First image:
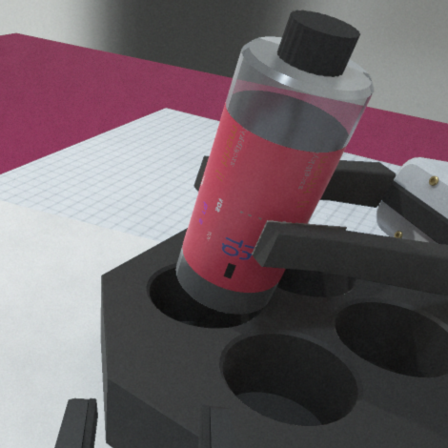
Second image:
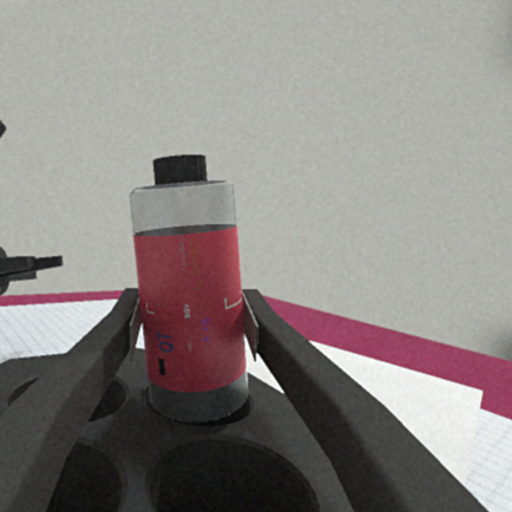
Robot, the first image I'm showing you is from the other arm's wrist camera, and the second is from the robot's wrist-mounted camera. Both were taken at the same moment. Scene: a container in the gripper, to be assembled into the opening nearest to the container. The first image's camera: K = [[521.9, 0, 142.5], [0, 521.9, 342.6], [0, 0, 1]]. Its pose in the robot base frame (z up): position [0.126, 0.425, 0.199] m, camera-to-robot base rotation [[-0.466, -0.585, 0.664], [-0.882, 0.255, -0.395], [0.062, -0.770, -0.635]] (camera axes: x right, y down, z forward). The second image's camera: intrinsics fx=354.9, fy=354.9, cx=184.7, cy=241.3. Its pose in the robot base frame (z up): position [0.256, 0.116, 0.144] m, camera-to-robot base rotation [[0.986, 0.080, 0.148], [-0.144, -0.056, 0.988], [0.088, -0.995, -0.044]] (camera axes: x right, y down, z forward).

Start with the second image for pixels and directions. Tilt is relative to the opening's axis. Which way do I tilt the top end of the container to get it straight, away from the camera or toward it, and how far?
Away from the camera, 5 degrees
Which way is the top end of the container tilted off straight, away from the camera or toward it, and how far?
Toward the camera, 5 degrees
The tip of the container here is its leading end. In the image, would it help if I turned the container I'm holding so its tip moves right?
No
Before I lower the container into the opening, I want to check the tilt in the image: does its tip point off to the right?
Yes
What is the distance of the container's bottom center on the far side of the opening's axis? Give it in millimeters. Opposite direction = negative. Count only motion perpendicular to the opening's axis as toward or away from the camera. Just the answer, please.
-8.9
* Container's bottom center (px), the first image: x=223, y=281
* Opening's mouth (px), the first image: x=205, y=291
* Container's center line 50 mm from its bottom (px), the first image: x=258, y=192
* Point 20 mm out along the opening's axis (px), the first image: x=211, y=255
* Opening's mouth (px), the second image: x=197, y=394
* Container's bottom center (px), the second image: x=199, y=394
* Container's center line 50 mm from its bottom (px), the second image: x=190, y=295
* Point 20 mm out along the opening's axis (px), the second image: x=200, y=356
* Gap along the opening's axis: 4.2 mm
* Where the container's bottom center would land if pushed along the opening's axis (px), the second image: x=198, y=403
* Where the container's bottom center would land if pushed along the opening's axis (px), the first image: x=221, y=289
